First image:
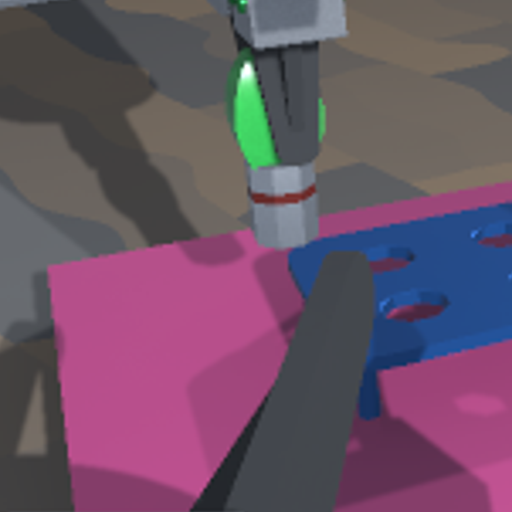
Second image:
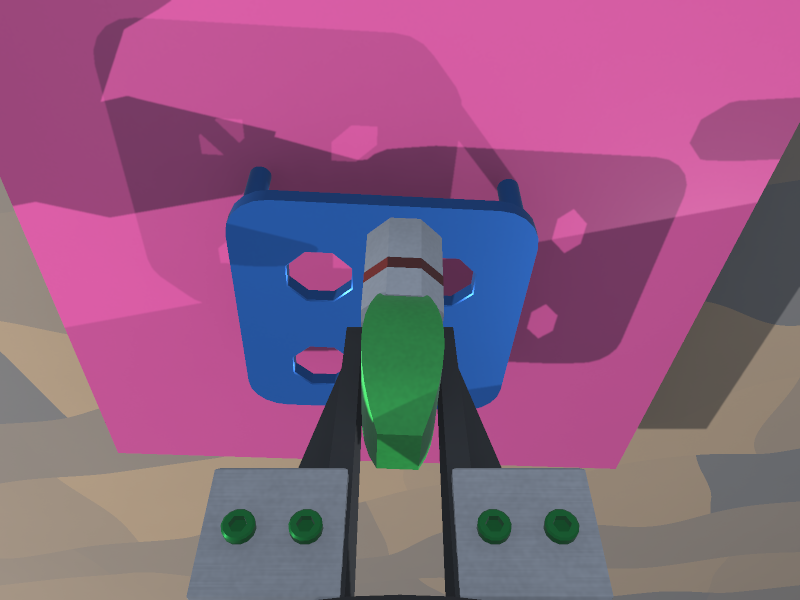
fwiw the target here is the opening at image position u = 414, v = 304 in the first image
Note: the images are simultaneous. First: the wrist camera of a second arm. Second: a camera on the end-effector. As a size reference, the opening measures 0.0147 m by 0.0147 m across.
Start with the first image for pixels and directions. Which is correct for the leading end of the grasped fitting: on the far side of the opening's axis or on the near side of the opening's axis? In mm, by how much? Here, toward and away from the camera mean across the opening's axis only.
13.2 mm to the far side
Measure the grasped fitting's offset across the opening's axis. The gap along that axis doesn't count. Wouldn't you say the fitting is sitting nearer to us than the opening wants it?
No
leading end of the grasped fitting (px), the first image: [286, 236]
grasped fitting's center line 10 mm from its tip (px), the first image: [282, 196]
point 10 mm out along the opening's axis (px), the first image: [410, 266]
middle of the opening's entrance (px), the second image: [319, 277]
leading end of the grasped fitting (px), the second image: [403, 245]
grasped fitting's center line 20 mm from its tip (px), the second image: [401, 324]
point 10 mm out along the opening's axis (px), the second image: [315, 308]
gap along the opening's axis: 15.4 mm
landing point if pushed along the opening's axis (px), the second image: [403, 197]
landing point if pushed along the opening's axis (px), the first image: [294, 295]
